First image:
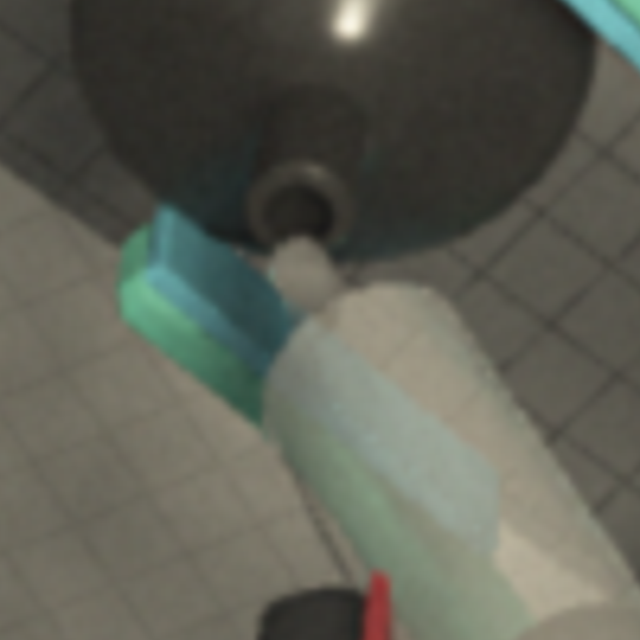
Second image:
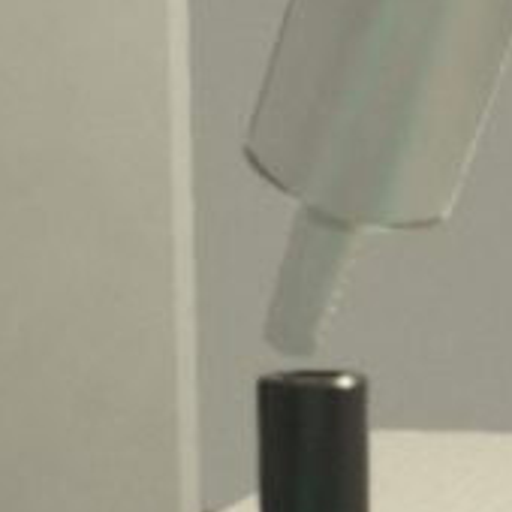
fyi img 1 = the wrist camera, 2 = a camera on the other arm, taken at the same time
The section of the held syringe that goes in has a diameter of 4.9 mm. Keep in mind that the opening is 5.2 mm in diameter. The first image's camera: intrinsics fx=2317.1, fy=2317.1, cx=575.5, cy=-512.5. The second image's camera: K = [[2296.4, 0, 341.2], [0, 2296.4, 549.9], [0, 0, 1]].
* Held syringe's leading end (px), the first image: (294, 261)
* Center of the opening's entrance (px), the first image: (298, 214)
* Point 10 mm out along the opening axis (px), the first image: (282, 302)
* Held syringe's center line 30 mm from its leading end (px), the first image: (469, 552)
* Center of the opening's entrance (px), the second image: (312, 374)
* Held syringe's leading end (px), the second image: (289, 342)
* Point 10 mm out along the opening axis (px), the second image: (310, 232)
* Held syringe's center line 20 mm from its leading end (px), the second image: (378, 82)
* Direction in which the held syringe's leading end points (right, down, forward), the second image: [-0.31, 0.81, 0.50]
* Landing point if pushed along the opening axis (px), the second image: (290, 377)
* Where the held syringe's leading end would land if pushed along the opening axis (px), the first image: (298, 241)

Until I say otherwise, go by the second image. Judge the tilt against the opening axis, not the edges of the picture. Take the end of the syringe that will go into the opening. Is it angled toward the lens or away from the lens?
Away from the lens

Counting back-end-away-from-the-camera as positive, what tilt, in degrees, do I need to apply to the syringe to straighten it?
21 degrees

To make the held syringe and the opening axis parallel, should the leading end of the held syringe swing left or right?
Right
